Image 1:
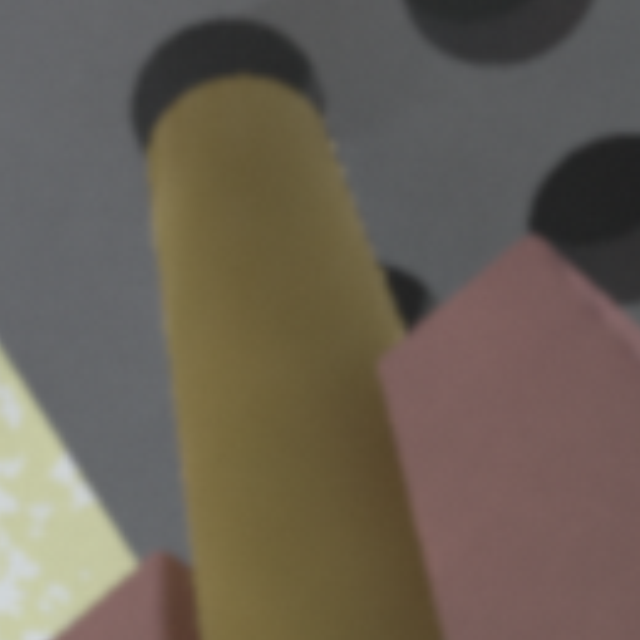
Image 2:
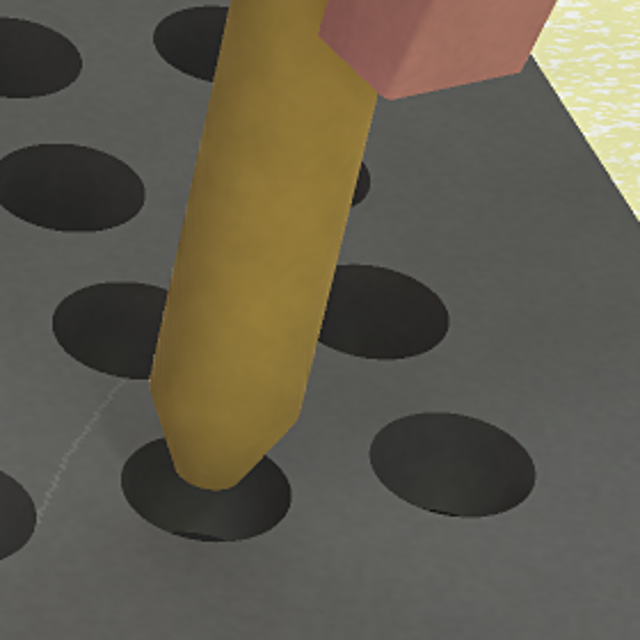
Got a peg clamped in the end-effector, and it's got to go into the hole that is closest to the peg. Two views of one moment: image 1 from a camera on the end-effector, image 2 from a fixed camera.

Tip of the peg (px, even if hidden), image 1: [228, 118]
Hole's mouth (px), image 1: [227, 110]
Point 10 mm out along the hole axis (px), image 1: [237, 190]
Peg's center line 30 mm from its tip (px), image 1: [323, 507]
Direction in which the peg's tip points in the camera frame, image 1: [-0.04, -0.35, 0.94]
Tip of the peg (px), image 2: [208, 469]
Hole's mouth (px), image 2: [206, 487]
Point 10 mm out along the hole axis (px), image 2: [228, 343]
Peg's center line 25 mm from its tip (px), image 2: [296, 81]
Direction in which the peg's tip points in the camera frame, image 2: [-0.20, 0.79, 0.58]
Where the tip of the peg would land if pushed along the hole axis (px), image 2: [205, 486]
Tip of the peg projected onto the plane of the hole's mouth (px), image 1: [227, 109]

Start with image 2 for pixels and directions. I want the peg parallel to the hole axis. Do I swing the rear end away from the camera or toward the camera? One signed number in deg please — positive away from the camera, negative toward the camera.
-3

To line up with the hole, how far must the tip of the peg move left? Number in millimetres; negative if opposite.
-0.1

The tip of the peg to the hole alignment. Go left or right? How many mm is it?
Right, 0.1 mm
